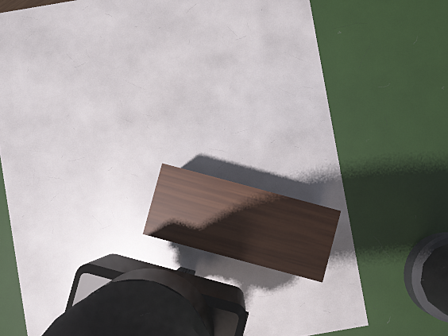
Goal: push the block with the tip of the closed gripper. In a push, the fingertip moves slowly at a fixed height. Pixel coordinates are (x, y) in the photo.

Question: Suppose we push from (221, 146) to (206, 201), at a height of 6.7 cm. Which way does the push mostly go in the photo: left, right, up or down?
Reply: down

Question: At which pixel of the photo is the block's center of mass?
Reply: (240, 220)

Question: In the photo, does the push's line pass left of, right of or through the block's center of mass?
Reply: Left of it

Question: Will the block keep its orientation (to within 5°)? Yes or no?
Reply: No
